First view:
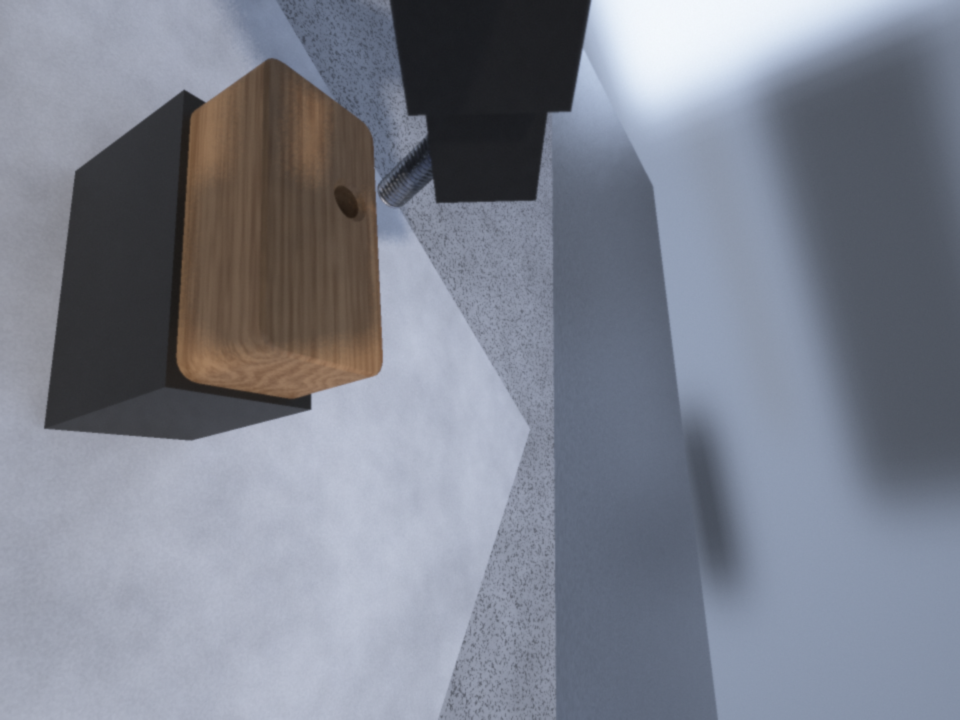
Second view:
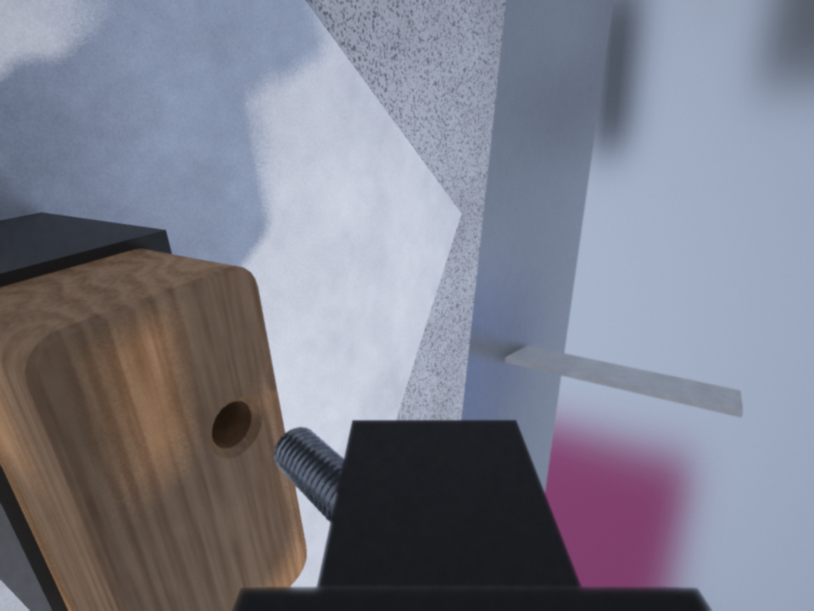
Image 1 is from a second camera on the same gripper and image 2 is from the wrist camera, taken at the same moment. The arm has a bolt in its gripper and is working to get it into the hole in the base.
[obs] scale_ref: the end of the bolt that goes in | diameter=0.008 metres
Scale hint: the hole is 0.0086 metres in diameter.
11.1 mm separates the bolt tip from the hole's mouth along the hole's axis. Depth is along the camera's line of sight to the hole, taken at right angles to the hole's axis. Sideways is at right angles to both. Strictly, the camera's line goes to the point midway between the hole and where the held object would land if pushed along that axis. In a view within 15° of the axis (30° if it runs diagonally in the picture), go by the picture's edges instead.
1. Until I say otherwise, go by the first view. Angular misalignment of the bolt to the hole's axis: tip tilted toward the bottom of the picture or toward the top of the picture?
Down
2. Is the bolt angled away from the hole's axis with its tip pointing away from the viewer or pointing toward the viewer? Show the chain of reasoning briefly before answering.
Tip at (390, 194)
10 mm back along its center line: (413, 173)
If it were straight, that would be at (423, 179)
The difference has a component of 4.6 px toward the viewer
At about 2.09 px/mm, that's 4.6 / 2.09 = 2.2 mm
Its rear end leans asin(2.2 / 10) = 13° that way, so its tip points away from the viewer
Answer: Away
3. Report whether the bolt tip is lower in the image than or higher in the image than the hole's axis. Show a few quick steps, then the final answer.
Tip at (390, 194), hole at (350, 200)
Gap along the axis ≈ 11.1 mm
Pushed straight in, it lands at (357, 210)
Its miss has a component of 12.4 px toward the bottom of the picture
Scale that way ≈ 4.16 px/mm
Offset = 12.4 / 4.16 = 3.0 mm
Answer: Lower
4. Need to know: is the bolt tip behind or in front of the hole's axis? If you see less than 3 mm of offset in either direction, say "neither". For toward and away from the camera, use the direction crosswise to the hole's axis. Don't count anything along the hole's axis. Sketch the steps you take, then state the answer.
The first view: tip at (390, 194), hole at (350, 200)
The second view: tip at (294, 447), hole at (237, 426)
Let g be the gap along the axis, d the offset away from the first view's camera, and s the offset downward in the first view
s ≈ 3.0 mm
In the first view it looks 9.3 mm out along the axis: 0.81 g + 0.59 d - 0.01 s = 9.3
In the second view it looks -0.5 mm across the axis (down is positive): -1.0 d + 0.01 s = -0.5
Solving: g = 11.1 mm, d = 0.5 mm
Answer: neither
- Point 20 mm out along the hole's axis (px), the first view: (412, 169)
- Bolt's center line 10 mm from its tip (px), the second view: (324, 476)
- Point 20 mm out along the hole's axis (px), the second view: (322, 463)
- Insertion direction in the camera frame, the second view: [-0.84, -0.16, 0.51]
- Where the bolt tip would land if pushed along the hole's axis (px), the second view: (249, 428)
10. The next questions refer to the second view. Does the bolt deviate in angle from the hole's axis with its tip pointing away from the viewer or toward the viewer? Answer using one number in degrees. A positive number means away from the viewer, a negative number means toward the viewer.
13
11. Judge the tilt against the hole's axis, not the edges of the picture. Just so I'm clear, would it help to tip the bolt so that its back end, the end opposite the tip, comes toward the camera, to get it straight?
No
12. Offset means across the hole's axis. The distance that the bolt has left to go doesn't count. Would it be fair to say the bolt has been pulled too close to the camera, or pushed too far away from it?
pushed
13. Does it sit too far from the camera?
Yes.
